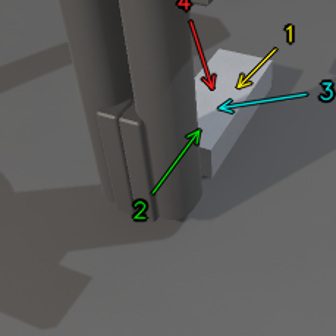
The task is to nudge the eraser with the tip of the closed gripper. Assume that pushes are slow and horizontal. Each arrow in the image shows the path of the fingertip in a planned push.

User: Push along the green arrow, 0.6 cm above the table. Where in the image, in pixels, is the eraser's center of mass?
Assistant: (216, 107)

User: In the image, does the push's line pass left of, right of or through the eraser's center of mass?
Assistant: Through it

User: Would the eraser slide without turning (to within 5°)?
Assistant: Yes
